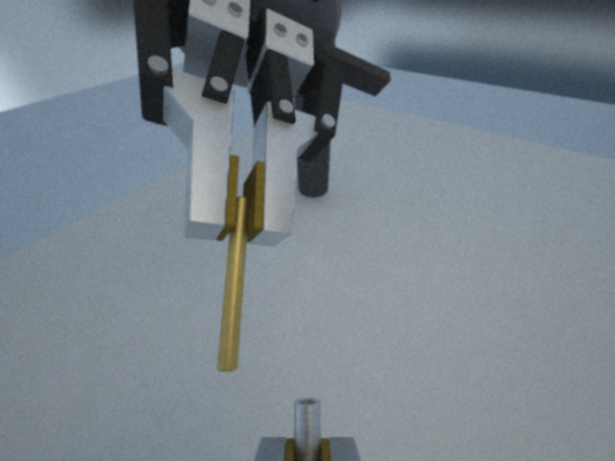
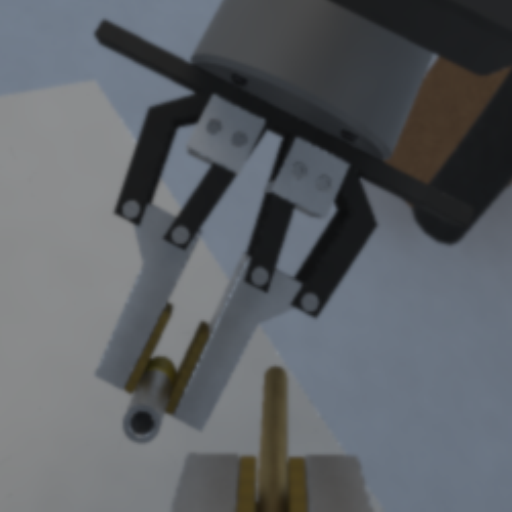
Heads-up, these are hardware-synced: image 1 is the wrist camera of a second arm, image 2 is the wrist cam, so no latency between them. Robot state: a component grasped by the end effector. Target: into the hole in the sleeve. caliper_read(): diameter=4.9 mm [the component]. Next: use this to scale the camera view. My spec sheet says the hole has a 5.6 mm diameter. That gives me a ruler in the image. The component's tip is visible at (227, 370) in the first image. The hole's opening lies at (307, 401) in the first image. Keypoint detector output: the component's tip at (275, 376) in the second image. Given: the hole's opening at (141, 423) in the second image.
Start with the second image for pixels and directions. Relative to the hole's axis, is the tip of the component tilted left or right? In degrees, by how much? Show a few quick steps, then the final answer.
Tip at (275, 376)
30 mm back along its center line: (273, 477)
If it were straight, that would be at (275, 477)
The difference has a component of 2.4 px left
At about 6.16 px/mm, that's 2.4 / 6.16 = 0.4 mm
Its back end leans asin(0.4 / 30) = 1° that way, so its tip points right
Answer: 1° right
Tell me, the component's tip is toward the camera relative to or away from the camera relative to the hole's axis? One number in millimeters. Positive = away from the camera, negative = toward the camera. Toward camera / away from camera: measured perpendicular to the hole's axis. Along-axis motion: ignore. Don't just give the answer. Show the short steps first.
The second image: tip at (275, 376), hole at (141, 423)
The first image: tip at (227, 370), hole at (307, 401)
Let g be the gap along the axis, d the offset away from the second image's camera, and s the offset to the right in the second image
s ≈ 27.3 mm
In the second image it looks -15.8 mm out along the axis: 0.54 g + 0.83 d - 0.12 s = -15.8
In the first image it looks 6.5 mm out along the axis: 0.97 g + 0.25 d - 0.07 s = 6.5
Solving: g = 15.1 mm, d = -24.9 mm
Answer: -24.9
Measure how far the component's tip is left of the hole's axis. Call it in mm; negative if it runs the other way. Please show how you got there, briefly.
Tip at (275, 376), hole at (141, 423)
Gap along the axis ≈ 15.2 mm
Pushed straight in, it lands at (275, 341)
Its miss has a component of 115.6 px right
Scale that way ≈ 4.23 px/mm
Offset = 115.6 / 4.23 = 27.3 mm
Answer: -27.3
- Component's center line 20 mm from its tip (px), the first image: (234, 286)
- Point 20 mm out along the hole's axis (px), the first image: (307, 337)
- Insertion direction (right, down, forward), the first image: [0.00, 0.96, -0.27]
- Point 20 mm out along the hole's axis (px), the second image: (119, 485)
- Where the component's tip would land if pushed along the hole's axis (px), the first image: (222, 442)
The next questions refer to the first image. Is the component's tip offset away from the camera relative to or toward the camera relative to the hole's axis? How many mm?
29.1 mm toward
